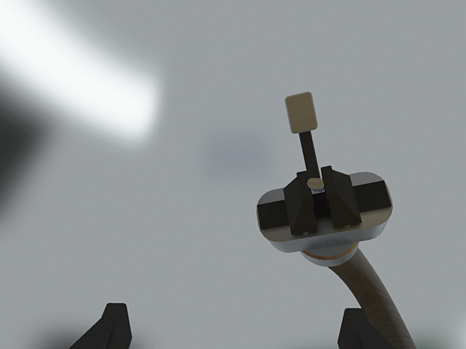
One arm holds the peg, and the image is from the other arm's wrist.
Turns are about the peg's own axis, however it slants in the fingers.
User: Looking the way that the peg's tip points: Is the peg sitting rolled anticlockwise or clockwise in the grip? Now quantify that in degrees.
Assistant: Anticlockwise, 15°
